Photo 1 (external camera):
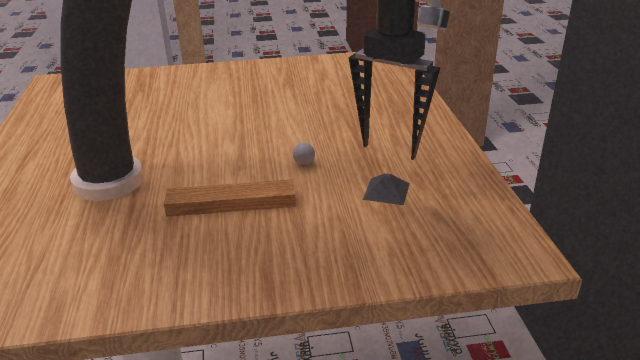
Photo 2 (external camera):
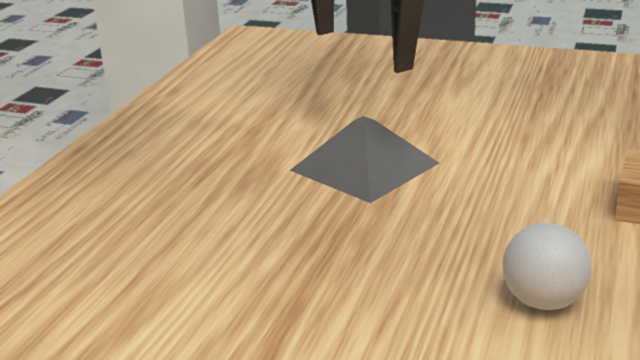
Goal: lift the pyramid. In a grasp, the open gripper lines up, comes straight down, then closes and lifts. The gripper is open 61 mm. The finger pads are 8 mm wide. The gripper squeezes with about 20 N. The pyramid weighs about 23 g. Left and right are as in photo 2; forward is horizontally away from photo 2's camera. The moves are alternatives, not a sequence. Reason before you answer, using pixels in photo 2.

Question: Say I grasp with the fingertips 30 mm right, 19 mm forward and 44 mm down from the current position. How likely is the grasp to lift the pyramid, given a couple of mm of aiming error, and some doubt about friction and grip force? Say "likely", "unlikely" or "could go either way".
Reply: Open fingertips: (387, 101) and (462, 141)
Their height above the table: 14 mm
Way in: clear.
Between the pads: nothing. They close 16 mm to the side of it.
Answer: unlikely

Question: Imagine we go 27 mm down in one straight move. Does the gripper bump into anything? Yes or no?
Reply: Path of the gripper's tip: (362, 50) to (363, 105)
Height above the table: 58 mm to 32 mm
Nothing is in the way.
Answer: No
